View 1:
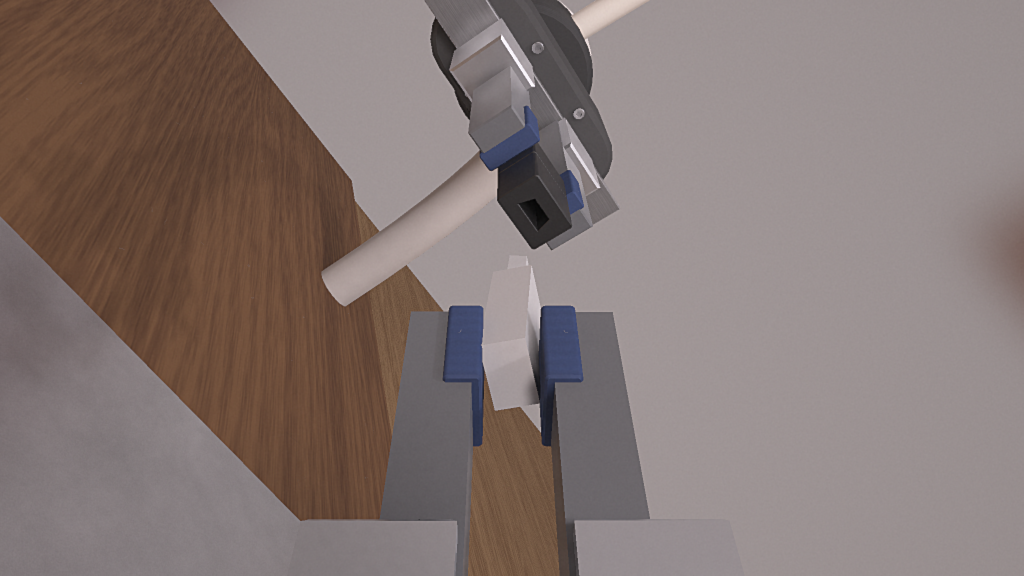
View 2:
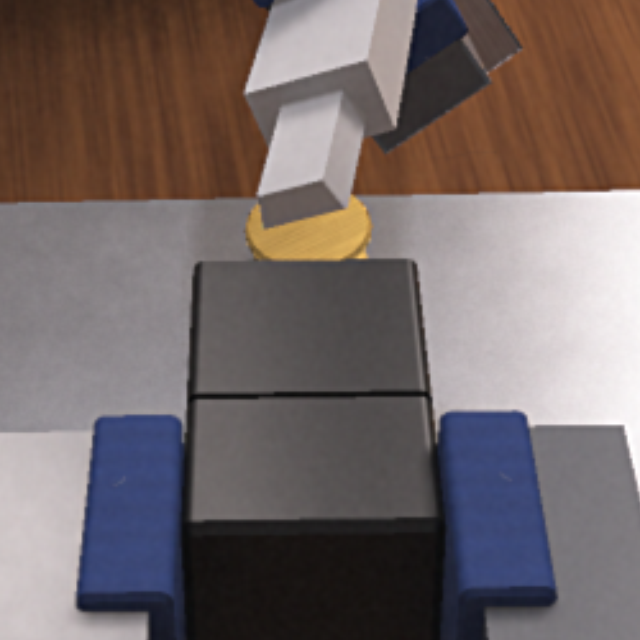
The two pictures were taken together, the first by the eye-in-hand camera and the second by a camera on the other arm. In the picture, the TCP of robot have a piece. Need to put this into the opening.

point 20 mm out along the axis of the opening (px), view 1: (537, 242)
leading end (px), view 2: (297, 203)
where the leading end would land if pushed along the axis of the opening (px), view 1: (519, 224)
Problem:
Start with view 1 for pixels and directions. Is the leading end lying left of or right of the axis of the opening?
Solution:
left
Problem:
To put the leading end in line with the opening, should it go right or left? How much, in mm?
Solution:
right, 5 mm
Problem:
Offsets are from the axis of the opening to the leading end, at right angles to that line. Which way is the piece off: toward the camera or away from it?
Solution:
Away from the camera, 3 mm.
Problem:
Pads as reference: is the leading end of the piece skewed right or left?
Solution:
right
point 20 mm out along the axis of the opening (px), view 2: (301, 207)
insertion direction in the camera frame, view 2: [0.01, 0.62, -0.78]
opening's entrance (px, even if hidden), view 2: (305, 322)
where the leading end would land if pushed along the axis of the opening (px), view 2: (301, 371)
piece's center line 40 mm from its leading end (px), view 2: (341, 22)
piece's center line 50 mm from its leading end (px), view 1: (512, 352)
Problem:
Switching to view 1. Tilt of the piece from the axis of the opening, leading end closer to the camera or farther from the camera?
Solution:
farther
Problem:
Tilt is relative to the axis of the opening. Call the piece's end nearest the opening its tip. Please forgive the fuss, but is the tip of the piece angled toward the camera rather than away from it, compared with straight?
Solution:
No
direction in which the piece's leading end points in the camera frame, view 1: [0.05, -0.36, 0.93]
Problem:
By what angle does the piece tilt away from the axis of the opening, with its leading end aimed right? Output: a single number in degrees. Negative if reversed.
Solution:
+3
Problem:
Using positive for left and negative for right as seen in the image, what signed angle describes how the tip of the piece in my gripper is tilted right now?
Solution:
-3°
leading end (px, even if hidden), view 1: (521, 270)
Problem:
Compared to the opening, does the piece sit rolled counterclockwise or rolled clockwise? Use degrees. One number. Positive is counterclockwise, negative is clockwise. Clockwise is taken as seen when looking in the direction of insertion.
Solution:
-21
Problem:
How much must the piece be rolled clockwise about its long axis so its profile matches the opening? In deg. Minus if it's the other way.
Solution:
-21
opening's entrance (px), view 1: (535, 213)
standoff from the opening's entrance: 30 mm
